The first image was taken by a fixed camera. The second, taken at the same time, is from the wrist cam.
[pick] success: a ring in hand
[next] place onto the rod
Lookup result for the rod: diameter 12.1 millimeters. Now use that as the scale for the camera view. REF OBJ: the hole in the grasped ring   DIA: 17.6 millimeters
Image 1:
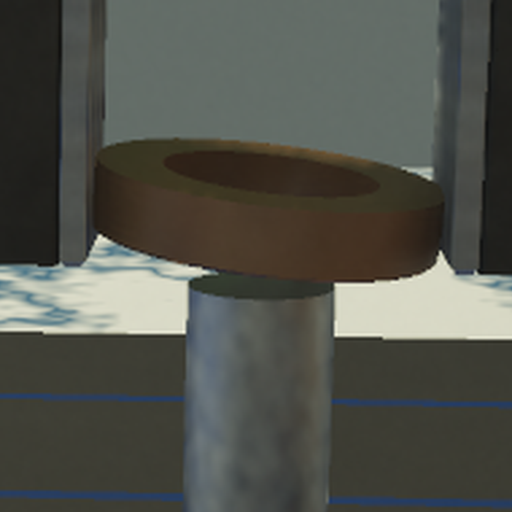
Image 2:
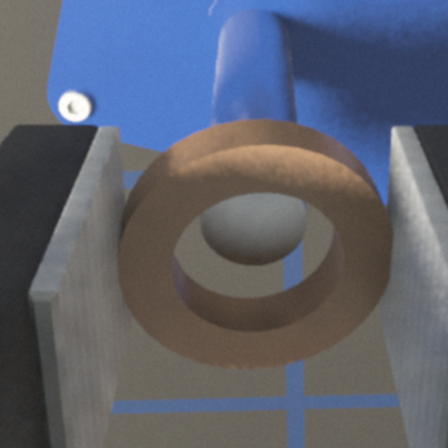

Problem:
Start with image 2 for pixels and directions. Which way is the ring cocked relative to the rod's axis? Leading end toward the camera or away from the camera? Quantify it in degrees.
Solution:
2° toward
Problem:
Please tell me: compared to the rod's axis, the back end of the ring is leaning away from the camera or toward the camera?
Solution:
Away
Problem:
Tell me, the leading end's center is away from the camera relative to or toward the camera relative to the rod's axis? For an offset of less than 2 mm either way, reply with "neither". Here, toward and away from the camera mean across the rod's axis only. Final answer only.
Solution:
neither
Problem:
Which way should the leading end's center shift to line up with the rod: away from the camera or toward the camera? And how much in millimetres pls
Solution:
0.8 mm away
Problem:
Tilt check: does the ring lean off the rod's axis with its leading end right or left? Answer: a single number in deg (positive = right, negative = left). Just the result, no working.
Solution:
-6
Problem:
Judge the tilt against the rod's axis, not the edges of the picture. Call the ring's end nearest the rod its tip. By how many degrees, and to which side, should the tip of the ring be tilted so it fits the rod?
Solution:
6° to the right
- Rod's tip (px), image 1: (261, 285)
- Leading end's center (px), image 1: (262, 240)
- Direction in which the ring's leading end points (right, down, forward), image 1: [-0.09, 0.95, 0.29]
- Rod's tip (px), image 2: (253, 222)
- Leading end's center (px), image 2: (253, 233)
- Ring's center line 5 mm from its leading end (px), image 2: (257, 262)
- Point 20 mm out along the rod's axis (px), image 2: (253, 344)
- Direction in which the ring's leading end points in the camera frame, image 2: [-0.10, -0.46, 0.88]
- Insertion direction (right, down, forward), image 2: [0.00, -0.44, 0.90]
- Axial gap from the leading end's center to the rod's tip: 3.5 mm
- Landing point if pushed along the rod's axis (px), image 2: (253, 215)
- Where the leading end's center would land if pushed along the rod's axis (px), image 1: (260, 283)
